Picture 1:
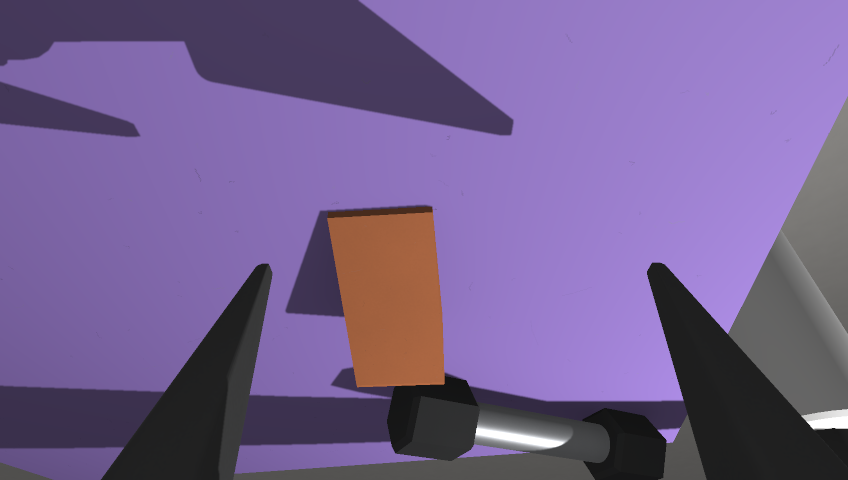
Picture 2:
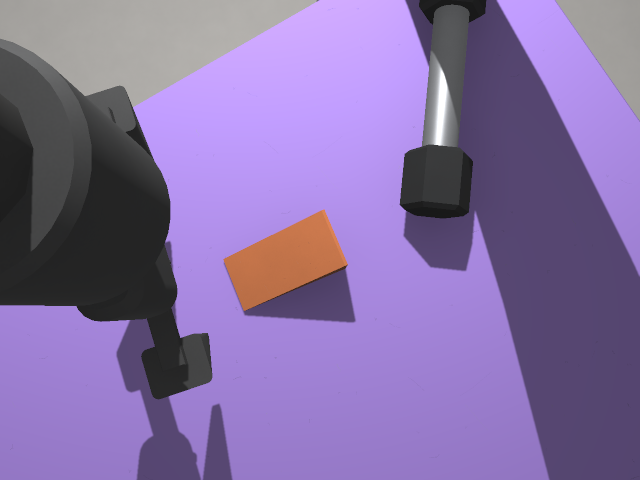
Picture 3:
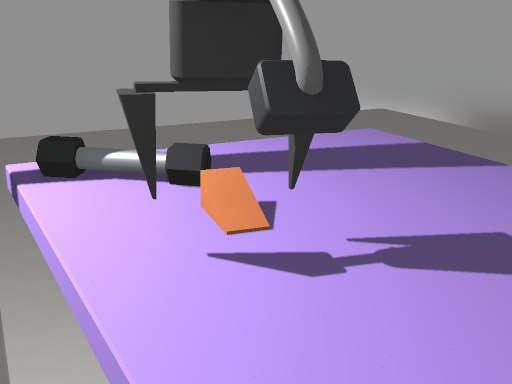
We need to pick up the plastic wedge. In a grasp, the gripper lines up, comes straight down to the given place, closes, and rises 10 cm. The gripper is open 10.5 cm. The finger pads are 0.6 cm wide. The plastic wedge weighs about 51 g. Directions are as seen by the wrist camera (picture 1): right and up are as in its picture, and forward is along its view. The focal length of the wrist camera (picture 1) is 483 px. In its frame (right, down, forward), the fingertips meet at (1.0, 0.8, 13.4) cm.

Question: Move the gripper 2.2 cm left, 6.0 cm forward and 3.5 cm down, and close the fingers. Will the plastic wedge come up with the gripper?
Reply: No.
